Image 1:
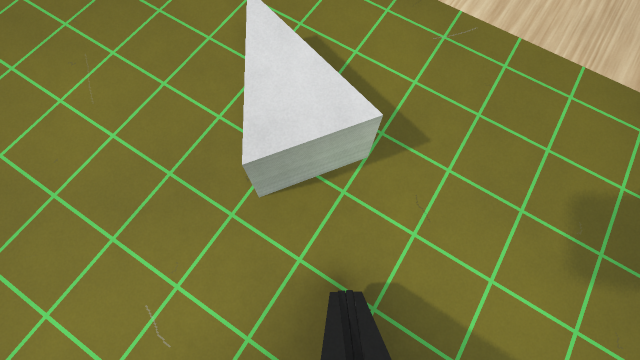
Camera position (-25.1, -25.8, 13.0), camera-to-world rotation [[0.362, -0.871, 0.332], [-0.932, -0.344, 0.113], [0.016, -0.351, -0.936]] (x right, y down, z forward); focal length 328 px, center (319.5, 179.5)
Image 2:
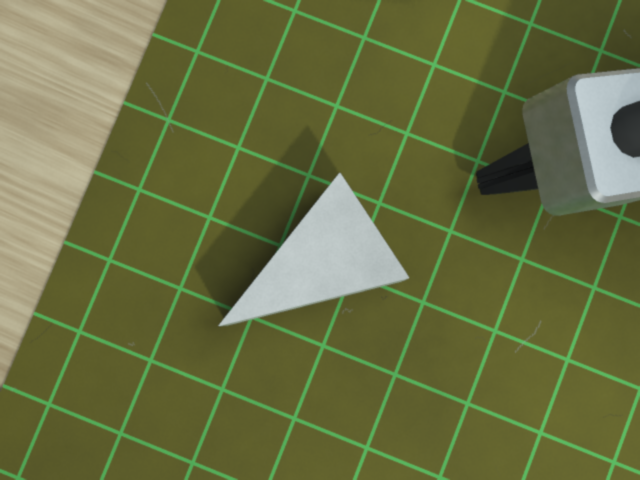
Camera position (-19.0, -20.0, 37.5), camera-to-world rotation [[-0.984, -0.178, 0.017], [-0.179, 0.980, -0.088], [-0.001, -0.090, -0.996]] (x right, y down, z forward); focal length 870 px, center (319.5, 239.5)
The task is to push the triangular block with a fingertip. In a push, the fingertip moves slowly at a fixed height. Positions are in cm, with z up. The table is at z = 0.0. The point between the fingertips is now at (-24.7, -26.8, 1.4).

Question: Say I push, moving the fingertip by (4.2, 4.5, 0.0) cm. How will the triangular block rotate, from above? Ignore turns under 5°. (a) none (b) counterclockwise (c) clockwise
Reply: c
